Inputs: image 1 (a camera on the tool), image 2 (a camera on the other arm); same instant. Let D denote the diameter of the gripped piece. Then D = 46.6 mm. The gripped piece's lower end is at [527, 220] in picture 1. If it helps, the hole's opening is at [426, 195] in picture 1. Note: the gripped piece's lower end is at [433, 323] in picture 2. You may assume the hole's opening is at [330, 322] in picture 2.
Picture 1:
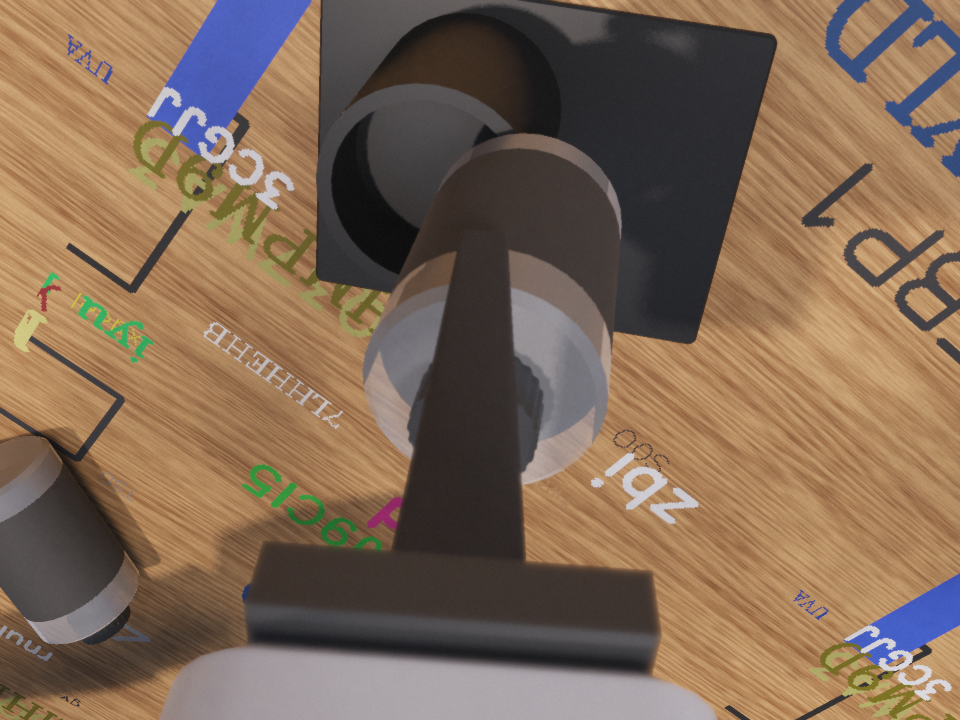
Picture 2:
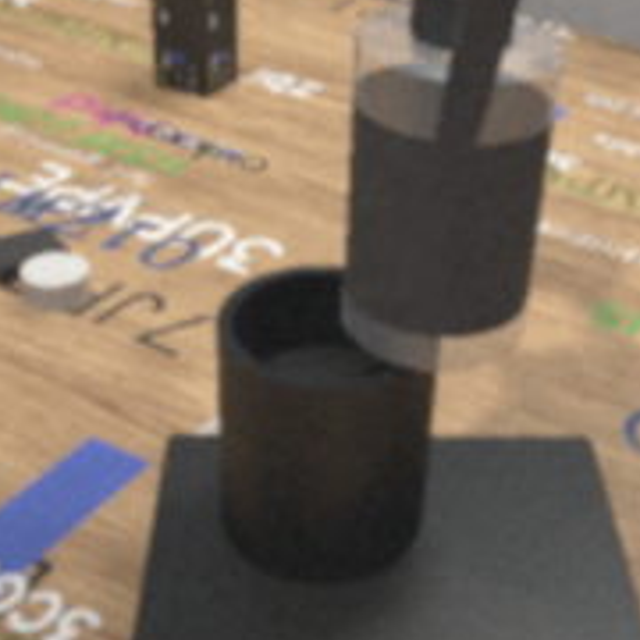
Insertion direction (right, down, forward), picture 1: [0.15, -0.54, 0.83]
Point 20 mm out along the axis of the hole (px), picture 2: [332, 254]
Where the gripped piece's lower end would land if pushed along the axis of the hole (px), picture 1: [528, 217]
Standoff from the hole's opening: 1 mm
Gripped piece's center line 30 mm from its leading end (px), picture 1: [512, 277]
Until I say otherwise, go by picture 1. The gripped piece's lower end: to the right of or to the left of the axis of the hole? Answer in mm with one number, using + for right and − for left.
26
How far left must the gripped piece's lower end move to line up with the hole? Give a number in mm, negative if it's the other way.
26
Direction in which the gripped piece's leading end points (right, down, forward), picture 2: [-0.11, 0.83, 0.55]
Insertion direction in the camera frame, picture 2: [-0.11, 0.83, 0.55]
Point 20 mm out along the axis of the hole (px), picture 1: [409, 230]
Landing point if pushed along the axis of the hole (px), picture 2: [432, 327]
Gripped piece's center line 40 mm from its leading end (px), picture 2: [446, 184]
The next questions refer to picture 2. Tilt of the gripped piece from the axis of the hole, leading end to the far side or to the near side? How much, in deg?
0 degrees
